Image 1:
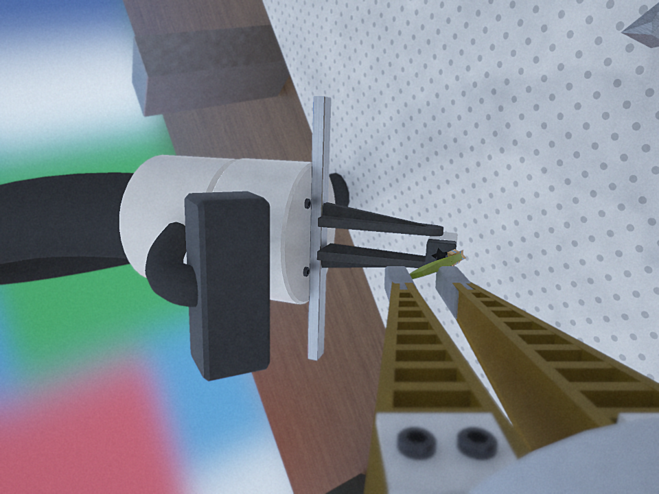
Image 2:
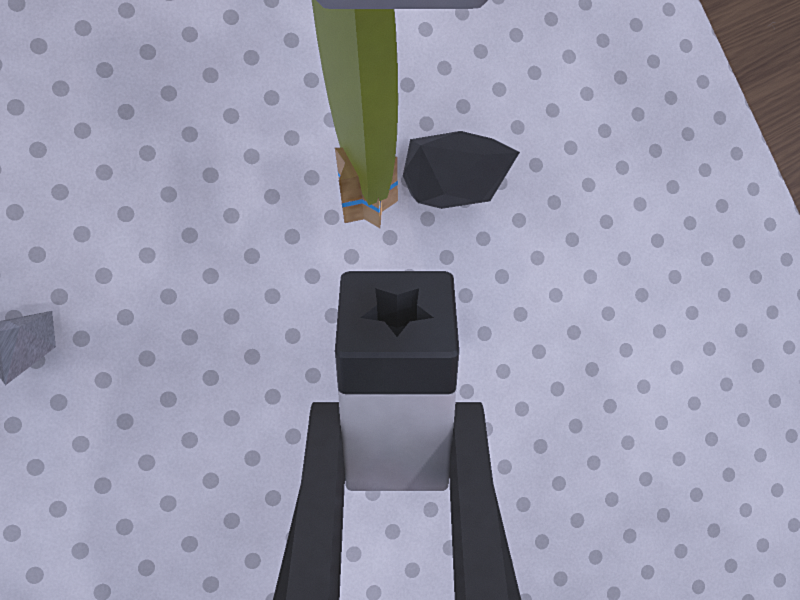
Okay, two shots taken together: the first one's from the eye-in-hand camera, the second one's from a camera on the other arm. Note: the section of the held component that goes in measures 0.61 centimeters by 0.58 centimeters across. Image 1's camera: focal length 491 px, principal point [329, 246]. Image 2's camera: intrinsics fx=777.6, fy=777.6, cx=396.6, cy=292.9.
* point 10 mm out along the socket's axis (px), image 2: [397, 233]
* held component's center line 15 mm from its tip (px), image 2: [359, 112]
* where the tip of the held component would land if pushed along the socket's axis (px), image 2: [369, 258]
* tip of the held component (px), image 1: [459, 255]
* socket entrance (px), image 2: [397, 309]
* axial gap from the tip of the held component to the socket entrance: 7.2 mm
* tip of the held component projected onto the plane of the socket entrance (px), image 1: [459, 251]
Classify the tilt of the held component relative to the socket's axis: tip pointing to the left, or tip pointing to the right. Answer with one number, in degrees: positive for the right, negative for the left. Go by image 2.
+1.0
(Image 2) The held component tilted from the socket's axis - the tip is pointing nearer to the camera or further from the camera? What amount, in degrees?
20.9° further
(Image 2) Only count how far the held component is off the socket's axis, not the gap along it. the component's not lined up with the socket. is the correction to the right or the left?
to the right
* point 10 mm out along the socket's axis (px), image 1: [438, 262]
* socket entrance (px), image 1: [440, 256]
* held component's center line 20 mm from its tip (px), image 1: [439, 264]
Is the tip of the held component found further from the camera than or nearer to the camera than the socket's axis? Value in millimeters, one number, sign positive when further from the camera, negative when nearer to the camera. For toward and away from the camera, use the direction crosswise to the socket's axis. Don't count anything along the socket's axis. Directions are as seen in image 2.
+8.1
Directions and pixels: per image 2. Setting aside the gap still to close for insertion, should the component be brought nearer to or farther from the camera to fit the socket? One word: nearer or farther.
nearer
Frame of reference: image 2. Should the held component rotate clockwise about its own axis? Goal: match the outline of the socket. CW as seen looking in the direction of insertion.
yes
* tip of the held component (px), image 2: [367, 205]
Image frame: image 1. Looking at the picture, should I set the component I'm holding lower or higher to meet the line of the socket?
lower
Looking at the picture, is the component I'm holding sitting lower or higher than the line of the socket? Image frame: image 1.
higher
